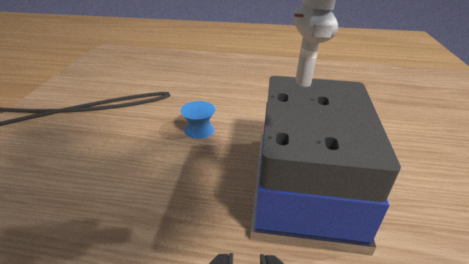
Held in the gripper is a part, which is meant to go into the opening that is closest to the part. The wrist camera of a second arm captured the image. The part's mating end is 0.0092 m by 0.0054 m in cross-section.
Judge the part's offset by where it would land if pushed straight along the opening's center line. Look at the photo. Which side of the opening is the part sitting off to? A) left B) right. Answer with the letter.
B
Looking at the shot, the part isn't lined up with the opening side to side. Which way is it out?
Right
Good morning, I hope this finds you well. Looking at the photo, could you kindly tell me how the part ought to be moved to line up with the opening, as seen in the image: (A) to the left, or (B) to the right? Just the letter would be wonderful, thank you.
A
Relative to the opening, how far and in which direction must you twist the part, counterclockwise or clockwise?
Twist it 11.8° clockwise.
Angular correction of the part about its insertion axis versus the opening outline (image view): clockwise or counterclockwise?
clockwise
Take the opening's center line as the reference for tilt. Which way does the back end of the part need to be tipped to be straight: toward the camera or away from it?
The back end needs to be tipped toward the camera.
